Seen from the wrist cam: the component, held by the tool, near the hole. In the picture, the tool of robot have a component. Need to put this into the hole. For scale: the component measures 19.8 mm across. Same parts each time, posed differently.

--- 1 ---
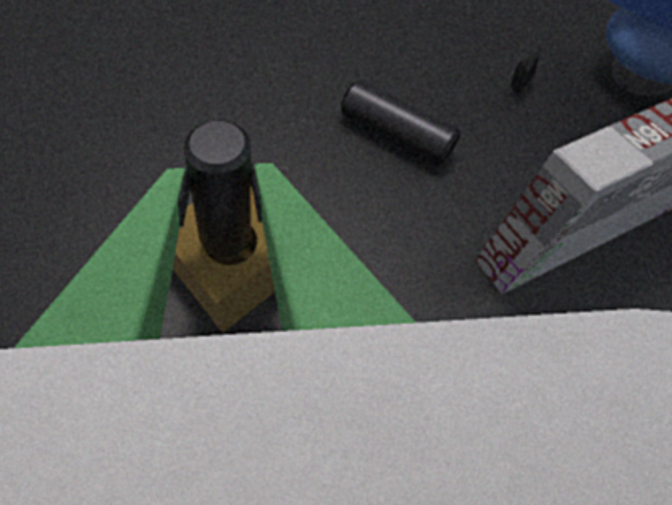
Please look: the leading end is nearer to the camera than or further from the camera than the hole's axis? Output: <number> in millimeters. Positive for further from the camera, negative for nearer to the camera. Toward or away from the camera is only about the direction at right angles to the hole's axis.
1.7
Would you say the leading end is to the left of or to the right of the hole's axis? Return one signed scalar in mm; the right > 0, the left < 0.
-1.7
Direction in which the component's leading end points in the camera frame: [0.02, 0.58, 0.81]

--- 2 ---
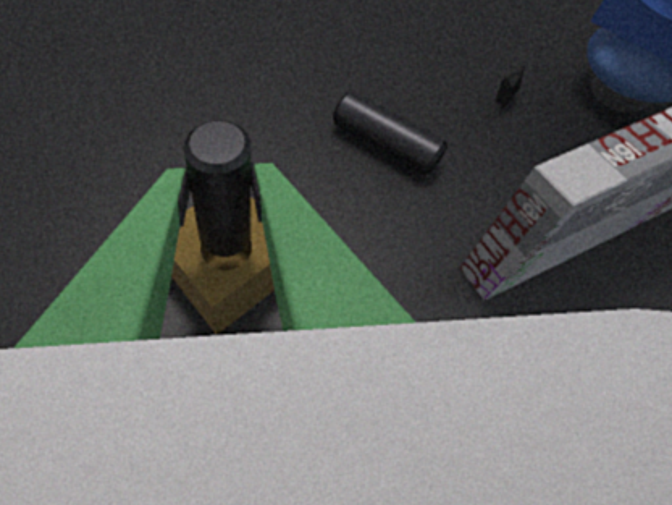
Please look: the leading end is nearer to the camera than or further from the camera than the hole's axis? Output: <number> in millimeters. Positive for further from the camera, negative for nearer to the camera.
0.0
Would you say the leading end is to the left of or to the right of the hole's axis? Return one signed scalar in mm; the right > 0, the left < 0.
0.0
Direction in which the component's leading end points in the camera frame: [0.02, 0.58, 0.81]

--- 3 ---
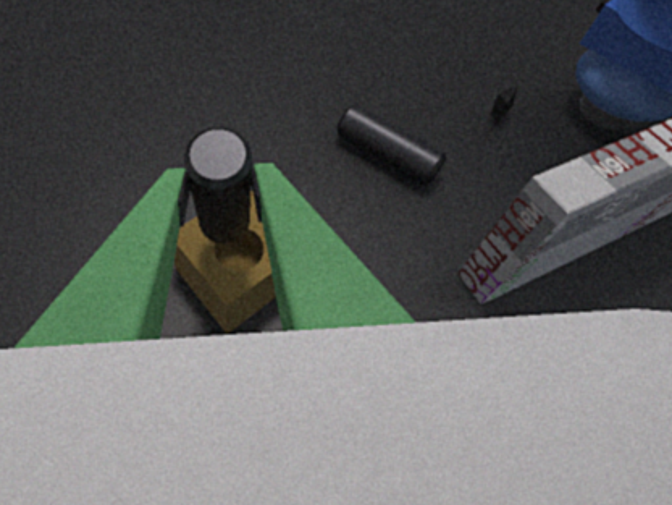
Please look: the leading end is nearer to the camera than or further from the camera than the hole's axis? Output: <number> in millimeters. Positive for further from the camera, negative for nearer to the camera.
2.3
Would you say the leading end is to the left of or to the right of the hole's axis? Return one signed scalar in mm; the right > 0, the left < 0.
-5.8
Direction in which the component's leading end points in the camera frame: [0.01, 0.42, 0.91]

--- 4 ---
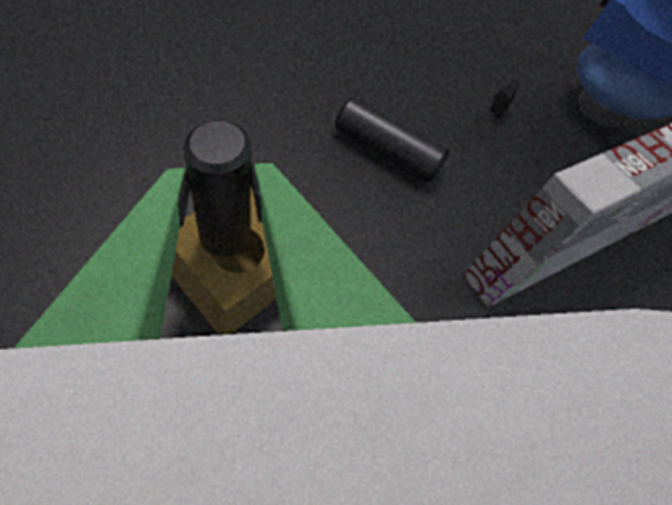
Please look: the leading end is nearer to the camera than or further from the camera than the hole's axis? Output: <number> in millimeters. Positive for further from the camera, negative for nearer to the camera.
3.0
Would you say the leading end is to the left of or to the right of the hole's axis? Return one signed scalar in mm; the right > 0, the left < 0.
-5.2
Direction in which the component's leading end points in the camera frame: [0.02, 0.58, 0.81]

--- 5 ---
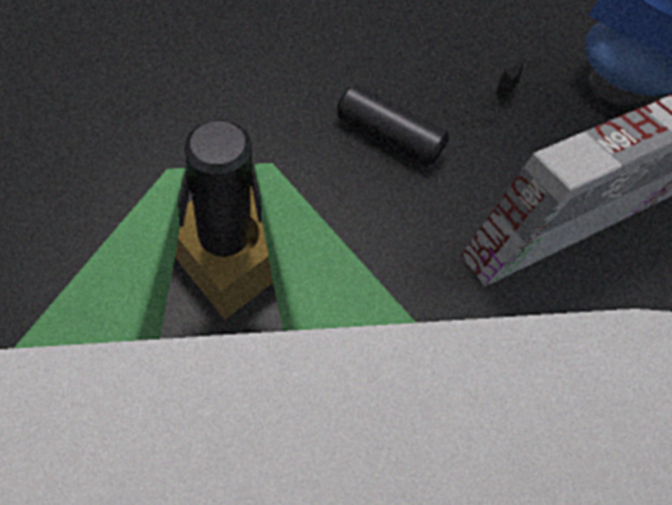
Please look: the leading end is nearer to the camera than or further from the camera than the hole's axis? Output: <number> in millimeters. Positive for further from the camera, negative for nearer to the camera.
-6.9
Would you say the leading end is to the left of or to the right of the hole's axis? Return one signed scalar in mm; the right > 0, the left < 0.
-4.0
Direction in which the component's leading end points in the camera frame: [0.01, 0.58, 0.81]

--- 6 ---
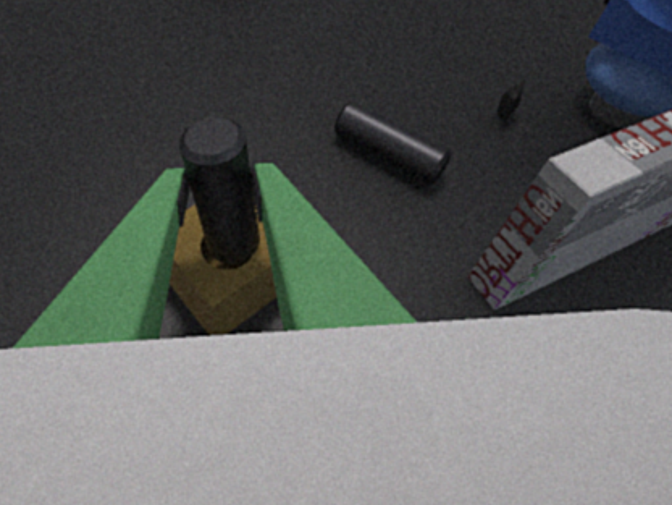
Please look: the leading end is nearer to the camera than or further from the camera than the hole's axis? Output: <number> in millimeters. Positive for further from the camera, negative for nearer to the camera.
0.1
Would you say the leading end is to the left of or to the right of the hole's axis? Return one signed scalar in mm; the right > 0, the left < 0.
2.4
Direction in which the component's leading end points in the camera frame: [0.11, 0.66, 0.74]

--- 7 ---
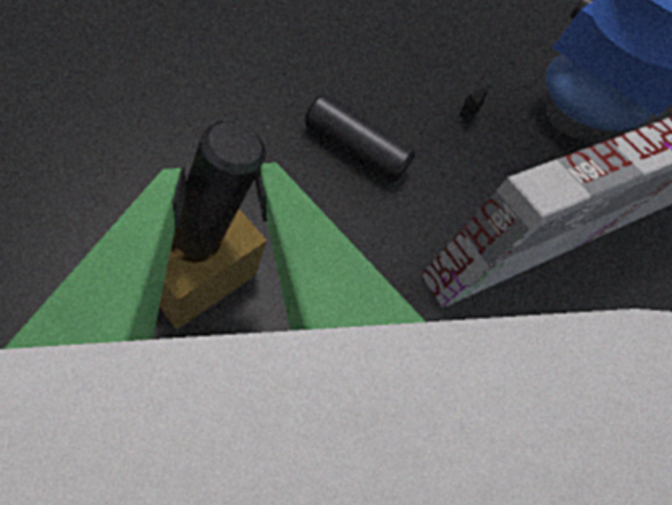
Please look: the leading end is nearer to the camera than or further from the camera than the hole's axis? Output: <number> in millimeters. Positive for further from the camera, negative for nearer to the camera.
0.0
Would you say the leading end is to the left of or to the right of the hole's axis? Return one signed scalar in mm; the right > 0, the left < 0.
0.1
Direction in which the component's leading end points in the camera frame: [-0.28, 0.57, 0.77]

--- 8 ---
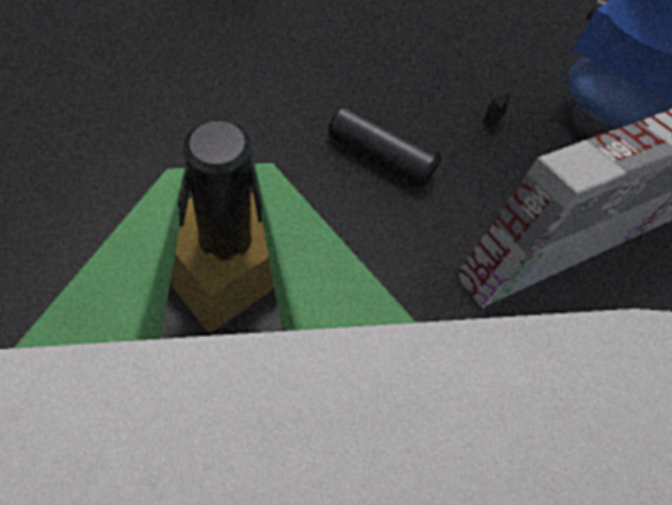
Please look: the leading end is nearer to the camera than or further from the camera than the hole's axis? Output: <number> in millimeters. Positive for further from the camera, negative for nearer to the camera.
-0.1
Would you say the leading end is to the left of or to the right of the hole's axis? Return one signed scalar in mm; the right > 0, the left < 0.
0.0
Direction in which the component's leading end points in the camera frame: [0.02, 0.58, 0.81]
